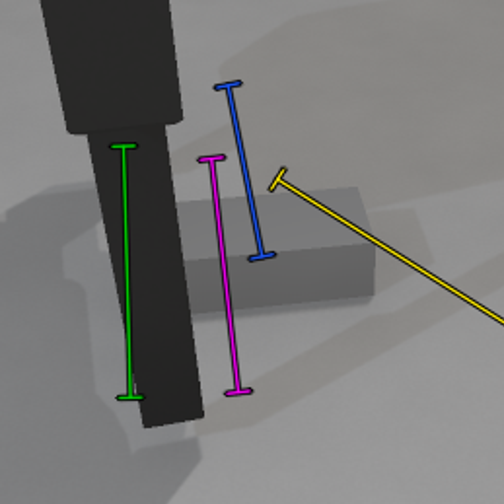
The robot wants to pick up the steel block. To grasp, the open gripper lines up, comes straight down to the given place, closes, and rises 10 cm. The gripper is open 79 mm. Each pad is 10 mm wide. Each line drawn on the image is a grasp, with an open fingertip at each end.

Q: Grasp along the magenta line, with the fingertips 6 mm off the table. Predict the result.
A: It's held firmly, and lifts cleanly.
